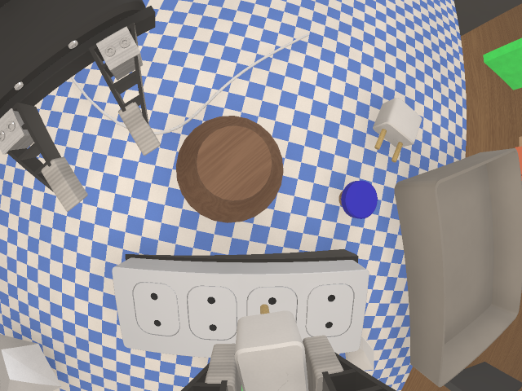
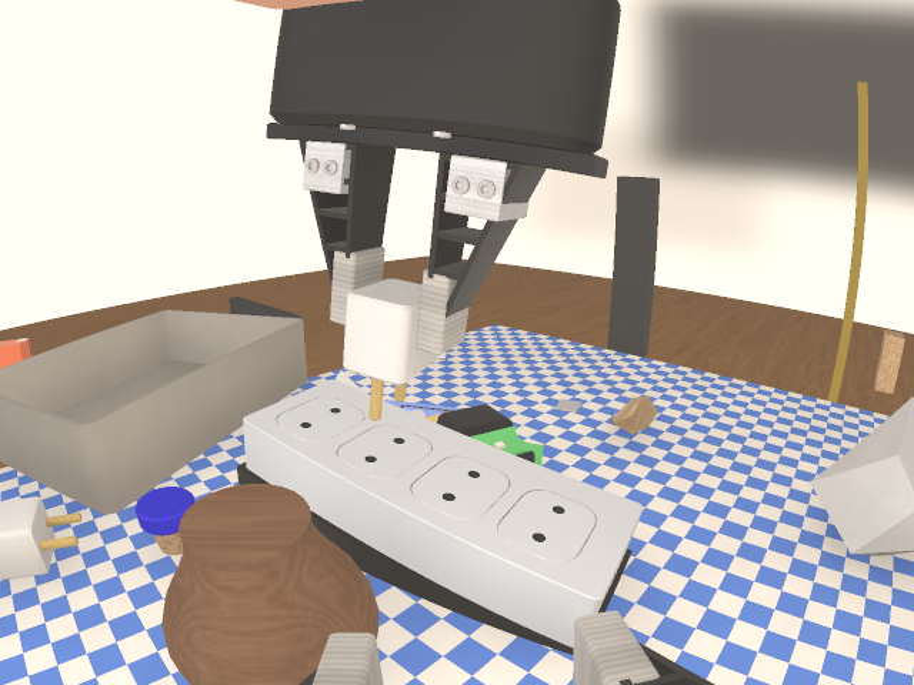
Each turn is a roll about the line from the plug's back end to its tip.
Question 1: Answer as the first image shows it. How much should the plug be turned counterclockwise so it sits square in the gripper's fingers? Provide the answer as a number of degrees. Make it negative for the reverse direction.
-4
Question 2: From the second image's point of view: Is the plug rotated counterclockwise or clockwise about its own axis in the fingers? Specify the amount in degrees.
counterclockwise, 4°
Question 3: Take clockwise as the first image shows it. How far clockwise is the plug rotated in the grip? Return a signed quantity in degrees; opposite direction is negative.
-4
